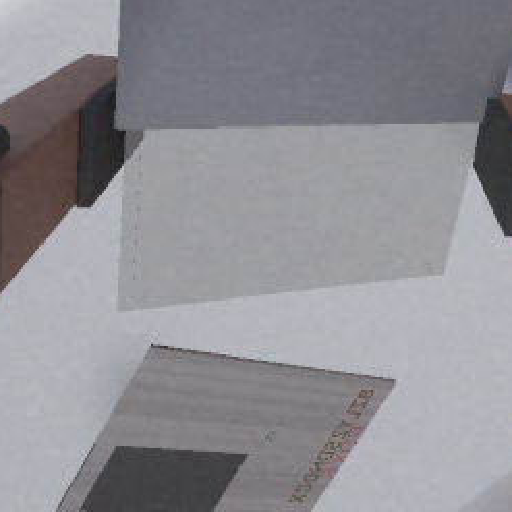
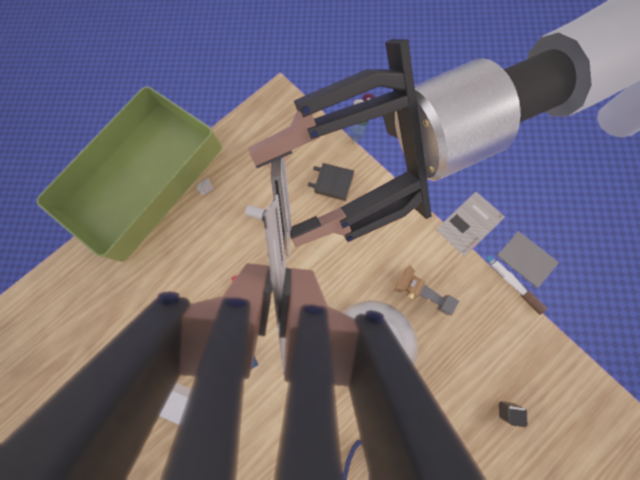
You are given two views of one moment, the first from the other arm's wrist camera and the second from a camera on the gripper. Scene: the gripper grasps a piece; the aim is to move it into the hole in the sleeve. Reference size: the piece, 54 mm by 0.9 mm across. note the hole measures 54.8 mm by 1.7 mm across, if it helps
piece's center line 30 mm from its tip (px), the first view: (216, 476)
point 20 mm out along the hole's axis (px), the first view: (279, 361)
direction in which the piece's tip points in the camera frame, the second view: [-0.09, -0.21, 0.97]
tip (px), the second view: (282, 241)

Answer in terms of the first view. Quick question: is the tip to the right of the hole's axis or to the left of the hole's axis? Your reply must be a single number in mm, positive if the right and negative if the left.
1.5

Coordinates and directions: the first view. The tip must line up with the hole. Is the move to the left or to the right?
left

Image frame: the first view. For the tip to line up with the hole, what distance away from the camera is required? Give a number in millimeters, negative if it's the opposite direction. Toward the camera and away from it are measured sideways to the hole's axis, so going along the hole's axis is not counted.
-0.1
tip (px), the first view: (286, 364)
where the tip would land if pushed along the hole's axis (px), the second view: (282, 223)
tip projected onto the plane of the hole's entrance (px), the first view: (300, 281)

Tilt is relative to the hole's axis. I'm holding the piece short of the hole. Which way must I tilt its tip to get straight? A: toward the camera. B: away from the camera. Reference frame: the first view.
A

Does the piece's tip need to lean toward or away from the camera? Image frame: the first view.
It needs to lean toward the camera.
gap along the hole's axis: 20.8 mm
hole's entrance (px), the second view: (281, 221)
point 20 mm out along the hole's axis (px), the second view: (281, 238)
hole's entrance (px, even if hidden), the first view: (292, 280)

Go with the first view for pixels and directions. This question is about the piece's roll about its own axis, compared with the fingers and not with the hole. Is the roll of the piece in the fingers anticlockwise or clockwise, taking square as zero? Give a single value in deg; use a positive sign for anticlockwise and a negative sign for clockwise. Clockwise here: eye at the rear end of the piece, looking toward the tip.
13

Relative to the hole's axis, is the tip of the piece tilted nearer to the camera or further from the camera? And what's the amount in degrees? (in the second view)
further, 21°
